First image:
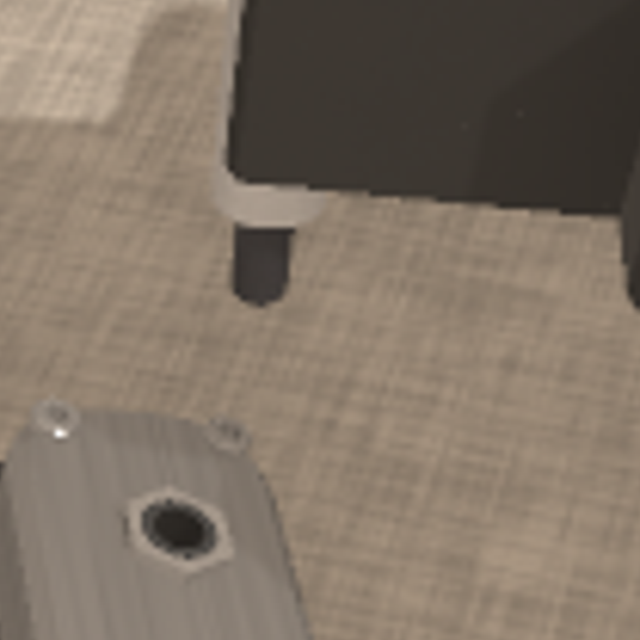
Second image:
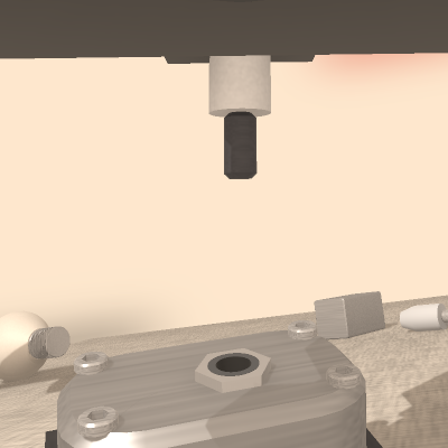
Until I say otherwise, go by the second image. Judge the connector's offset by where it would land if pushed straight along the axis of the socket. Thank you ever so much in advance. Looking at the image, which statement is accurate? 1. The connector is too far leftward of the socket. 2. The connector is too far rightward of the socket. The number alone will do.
2
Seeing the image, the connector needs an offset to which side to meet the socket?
The left
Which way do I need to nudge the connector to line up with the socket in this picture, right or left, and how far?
Left, 1.5 mm
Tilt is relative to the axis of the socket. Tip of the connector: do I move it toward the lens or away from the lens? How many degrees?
Away from the lens, 14°
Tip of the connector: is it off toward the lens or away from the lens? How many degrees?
Toward the lens, 14°
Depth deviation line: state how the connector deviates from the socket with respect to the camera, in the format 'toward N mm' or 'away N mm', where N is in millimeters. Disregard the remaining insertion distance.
away 1.7 mm
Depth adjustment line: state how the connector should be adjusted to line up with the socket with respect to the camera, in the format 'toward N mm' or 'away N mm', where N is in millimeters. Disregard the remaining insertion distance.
toward 1.7 mm
